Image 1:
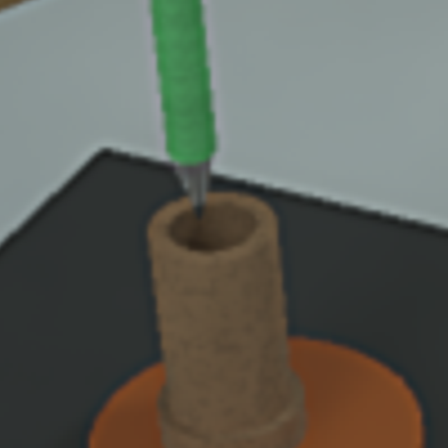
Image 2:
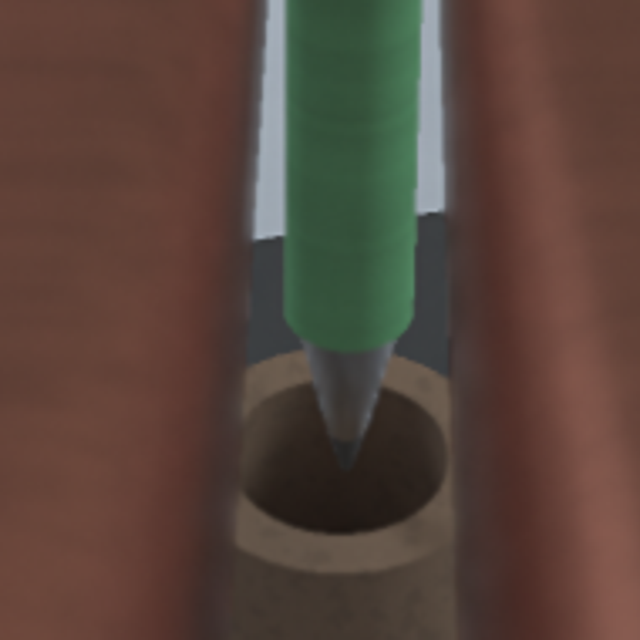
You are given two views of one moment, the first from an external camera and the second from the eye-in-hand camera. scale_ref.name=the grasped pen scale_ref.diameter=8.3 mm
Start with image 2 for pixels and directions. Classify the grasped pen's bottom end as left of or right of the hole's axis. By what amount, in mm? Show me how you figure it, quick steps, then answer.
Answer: Lower end at (345, 466), hole at (339, 454)
Gap along the axis ≈ 1.2 mm
Pushed straight in, it lands at (345, 479)
Its miss has a component of 6.6 px right
Scale that way ≈ 14.94 px/mm
Offset = 6.6 / 14.94 = 0.4 mm
Final answer: Right, 0.4 mm

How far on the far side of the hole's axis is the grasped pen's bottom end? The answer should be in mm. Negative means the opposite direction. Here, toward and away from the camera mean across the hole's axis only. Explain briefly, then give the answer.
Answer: Image 2: lower end at (345, 466), hole at (339, 454)
Image 1: lower end at (199, 217), hole at (212, 227)
Let g be the gap along the axis, d the offset away from image 2's camera, and s the offset to the right in image 2
s ≈ 0.4 mm
In image 2 it looks -0.7 mm out along the axis: 0.73 g + 0.68 d = -0.7
In image 1 it looks 1.8 mm out along the axis: 0.84 g - 0.41 d - 0.36 s = 1.8
Solving: g = 1.2 mm, d = -2.3 mm
Final answer: -2.3

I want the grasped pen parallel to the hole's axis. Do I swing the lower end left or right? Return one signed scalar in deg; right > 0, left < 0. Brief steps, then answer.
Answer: Lower end at (345, 466)
30 mm back along its center line: (352, 92)
If it were straight, that would be at (352, 92)
The difference has a component of 0.0 px left
At about 16.34 px/mm, that's 0.0 / 16.34 = 0.0 mm
Its top leans asin(0.0 / 30) = 0° that way
Final answer: 0

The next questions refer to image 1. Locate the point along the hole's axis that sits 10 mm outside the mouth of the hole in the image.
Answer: (206, 176)

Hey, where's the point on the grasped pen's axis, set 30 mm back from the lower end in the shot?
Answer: (182, 61)

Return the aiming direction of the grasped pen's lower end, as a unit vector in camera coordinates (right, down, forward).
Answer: [0.03, 0.82, 0.57]

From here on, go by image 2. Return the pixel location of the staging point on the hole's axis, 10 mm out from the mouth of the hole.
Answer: (341, 337)

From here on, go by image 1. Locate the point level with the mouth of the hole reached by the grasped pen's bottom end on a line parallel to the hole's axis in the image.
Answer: (200, 223)
